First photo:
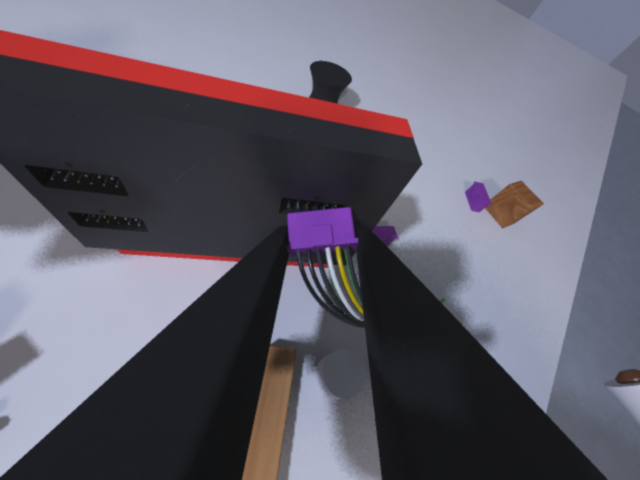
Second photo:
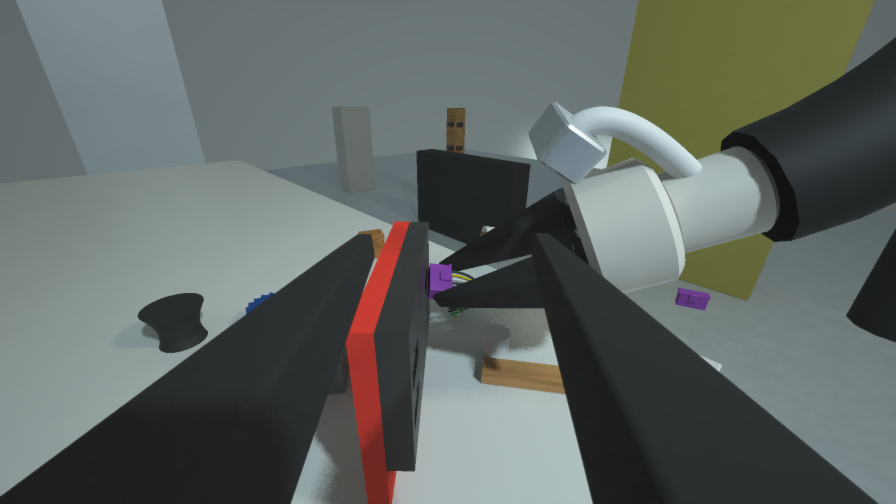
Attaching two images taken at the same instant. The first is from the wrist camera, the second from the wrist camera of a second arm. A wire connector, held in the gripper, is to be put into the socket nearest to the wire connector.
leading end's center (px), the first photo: (319, 215)
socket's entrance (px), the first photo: (312, 209)
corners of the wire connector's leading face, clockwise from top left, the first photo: (286, 213), (351, 206), (349, 217), (290, 223)
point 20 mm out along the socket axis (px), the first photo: (313, 248)
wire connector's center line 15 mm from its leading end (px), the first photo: (322, 246)
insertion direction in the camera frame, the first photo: [-0.04, -0.86, 0.52]
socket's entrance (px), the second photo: (426, 280)
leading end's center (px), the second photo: (428, 280)
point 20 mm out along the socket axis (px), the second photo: (453, 280)
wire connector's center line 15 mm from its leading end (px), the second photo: (448, 282)
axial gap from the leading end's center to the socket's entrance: 2 mm
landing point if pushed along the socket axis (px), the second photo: (426, 280)
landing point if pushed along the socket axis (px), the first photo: (319, 212)
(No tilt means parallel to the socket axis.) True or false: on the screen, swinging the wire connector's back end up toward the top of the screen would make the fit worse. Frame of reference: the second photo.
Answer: False
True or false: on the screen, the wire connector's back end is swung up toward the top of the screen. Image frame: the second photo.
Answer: False
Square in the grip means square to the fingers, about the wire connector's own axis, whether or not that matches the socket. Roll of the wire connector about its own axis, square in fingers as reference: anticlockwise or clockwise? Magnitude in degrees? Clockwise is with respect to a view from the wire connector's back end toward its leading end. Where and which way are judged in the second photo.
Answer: clockwise, 1°
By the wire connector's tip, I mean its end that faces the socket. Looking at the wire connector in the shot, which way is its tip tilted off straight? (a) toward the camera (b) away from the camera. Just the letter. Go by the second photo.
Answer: a
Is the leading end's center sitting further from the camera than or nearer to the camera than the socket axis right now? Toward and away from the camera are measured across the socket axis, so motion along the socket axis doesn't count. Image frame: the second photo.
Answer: further
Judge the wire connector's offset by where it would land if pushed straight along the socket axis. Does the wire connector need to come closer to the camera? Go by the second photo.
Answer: Yes.
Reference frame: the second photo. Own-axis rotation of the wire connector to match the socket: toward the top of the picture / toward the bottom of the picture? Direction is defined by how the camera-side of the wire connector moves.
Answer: up
